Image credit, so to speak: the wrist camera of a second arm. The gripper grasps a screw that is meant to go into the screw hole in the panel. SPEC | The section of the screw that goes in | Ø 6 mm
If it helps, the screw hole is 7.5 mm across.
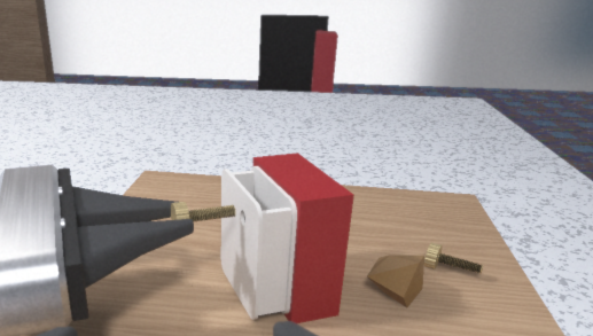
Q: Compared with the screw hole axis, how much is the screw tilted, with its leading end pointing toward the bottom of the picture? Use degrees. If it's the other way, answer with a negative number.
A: 0
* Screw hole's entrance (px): (242, 217)
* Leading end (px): (234, 210)
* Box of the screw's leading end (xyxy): [232, 204, 236, 216]
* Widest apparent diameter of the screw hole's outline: 16 px
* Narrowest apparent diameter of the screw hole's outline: 5 px
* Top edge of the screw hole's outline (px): (241, 210)
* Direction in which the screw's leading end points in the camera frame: [0.96, -0.12, 0.27]
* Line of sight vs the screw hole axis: 72°
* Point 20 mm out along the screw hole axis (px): (202, 223)
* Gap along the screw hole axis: 3.6 mm
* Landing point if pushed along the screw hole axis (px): (241, 209)
